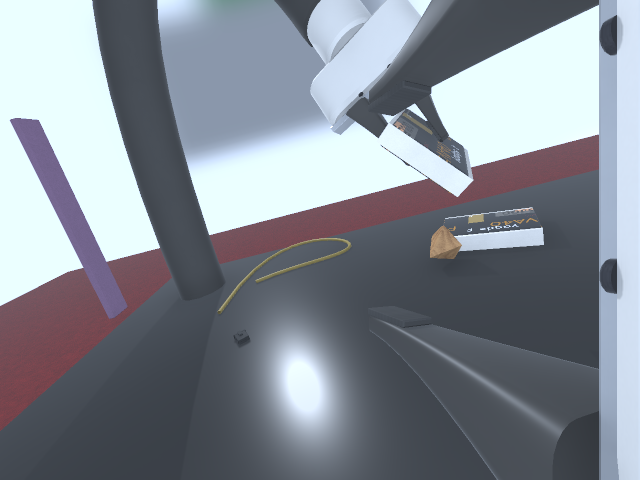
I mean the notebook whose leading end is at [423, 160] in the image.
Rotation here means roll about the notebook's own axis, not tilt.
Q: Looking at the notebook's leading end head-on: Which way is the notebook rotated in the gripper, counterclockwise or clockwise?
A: counterclockwise
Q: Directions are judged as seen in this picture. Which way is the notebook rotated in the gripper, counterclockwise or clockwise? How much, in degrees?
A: 17° counterclockwise
